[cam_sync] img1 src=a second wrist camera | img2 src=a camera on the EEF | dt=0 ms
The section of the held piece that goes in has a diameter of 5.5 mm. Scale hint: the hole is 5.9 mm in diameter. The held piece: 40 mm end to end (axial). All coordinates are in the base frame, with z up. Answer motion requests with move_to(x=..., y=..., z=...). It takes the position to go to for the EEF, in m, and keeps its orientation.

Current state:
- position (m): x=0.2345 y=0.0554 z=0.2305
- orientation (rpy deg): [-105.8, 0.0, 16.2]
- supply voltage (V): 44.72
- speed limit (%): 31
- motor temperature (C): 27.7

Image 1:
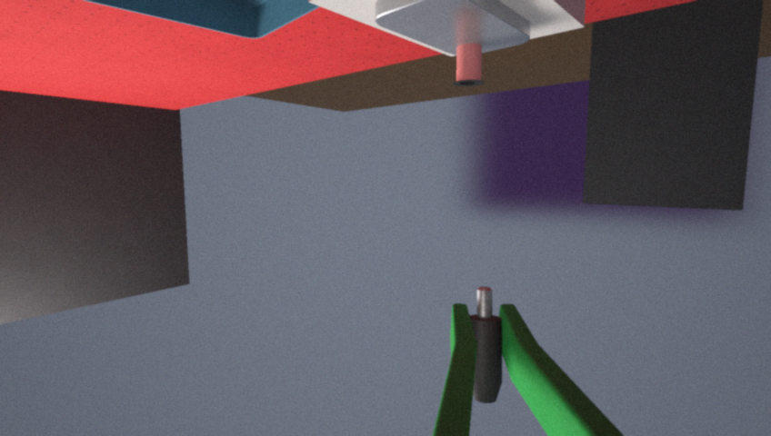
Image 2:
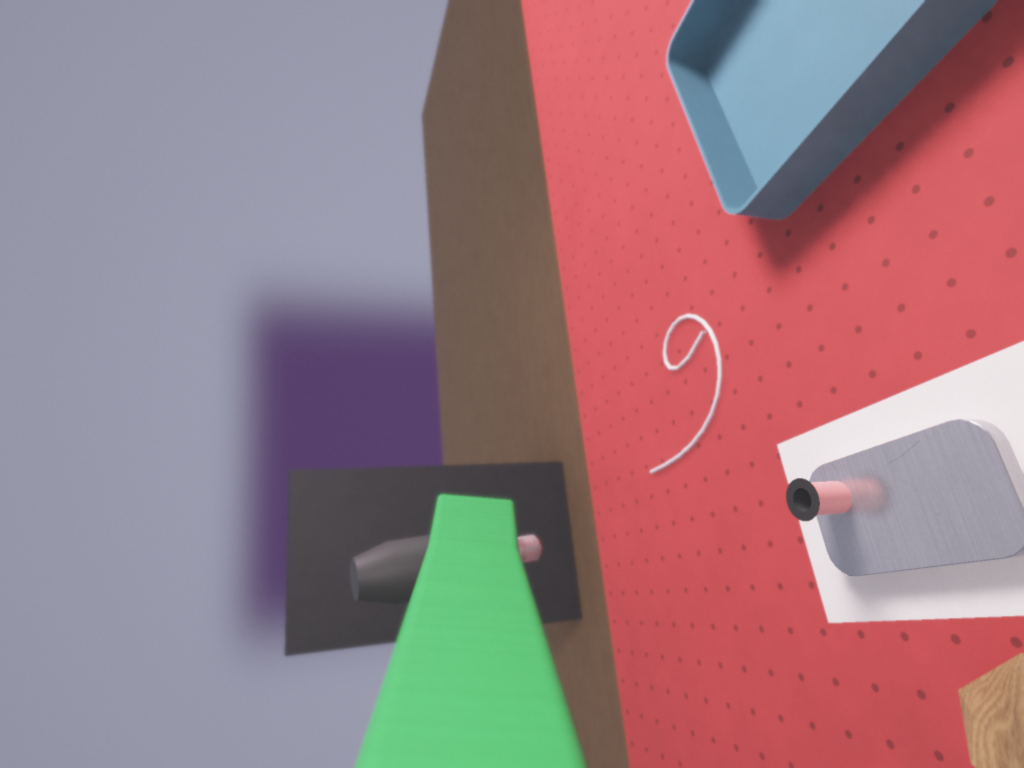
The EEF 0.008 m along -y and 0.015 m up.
move_to(x=0.2345, y=0.0474, z=0.2455)
